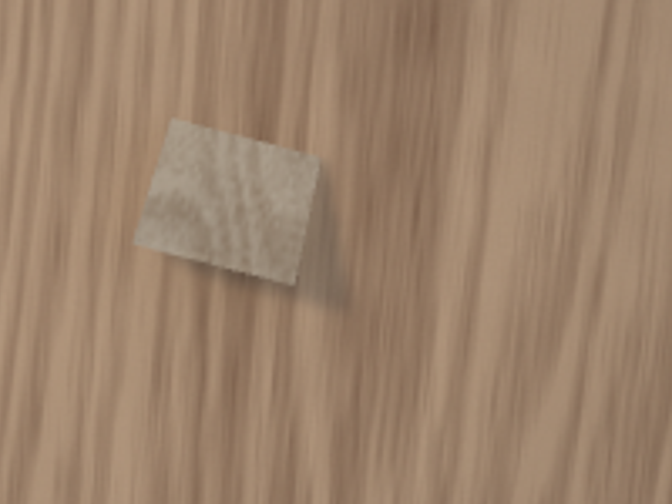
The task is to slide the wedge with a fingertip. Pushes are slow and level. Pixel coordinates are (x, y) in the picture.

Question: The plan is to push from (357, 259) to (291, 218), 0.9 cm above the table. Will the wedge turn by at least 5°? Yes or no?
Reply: Yes
